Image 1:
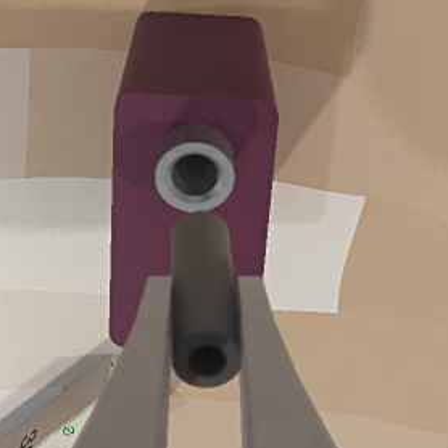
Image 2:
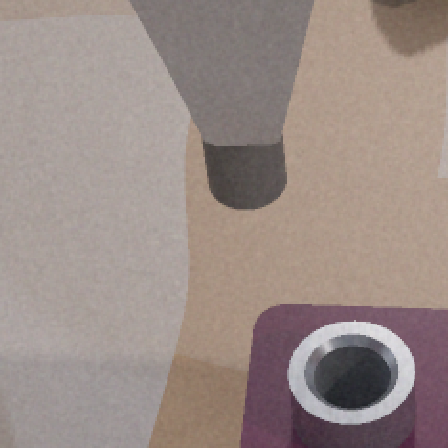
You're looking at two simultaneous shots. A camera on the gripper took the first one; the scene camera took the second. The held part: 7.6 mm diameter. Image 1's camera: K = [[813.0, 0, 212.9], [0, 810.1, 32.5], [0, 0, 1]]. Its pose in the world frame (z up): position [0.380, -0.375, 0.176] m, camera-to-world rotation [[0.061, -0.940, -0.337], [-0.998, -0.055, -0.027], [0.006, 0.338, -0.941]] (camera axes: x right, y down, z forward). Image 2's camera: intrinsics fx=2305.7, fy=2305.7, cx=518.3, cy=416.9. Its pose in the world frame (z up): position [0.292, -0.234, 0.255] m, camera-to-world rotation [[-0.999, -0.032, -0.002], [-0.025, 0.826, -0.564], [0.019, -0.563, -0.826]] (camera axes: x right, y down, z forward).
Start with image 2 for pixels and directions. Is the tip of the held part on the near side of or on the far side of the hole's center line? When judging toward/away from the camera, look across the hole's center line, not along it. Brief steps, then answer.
Image 2: tip at (247, 180), hole at (351, 371)
Image 1: tip at (200, 235), hole at (194, 178)
Let g be the gap along the axis, d the offset away from image 2's camera, and s the offset to the right in image 2
s ≈ -8.6 mm
In image 2 it looks 19.1 mm out along the axis: 0.58 g + 0.81 d + 0.02 s = 19.1
In image 1 it looks 1.0 mm across the axis (right is positive): 0.99 d + 0.13 s = 1.0
Solving: g = 30.2 mm, d = 2.1 mm
Answer: far side
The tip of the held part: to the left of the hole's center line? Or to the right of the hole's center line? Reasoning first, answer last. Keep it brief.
Tip at (247, 180), hole at (351, 371)
Gap along the axis ≈ 30.4 mm
Pushed straight in, it lands at (269, 363)
Its miss has a component of 80.8 px left
Scale that way ≈ 9.36 px/mm
Offset = 80.8 / 9.36 = 8.6 mm
Answer: left
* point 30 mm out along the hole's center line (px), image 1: (191, 288)
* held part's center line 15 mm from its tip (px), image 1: (204, 308)
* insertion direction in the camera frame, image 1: [-0.01, -0.34, 0.94]
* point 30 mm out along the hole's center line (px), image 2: (339, 191)
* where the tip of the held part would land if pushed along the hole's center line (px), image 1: (201, 132)
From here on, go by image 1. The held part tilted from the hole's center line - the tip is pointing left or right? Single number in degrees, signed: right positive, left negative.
-2
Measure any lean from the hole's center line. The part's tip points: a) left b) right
a
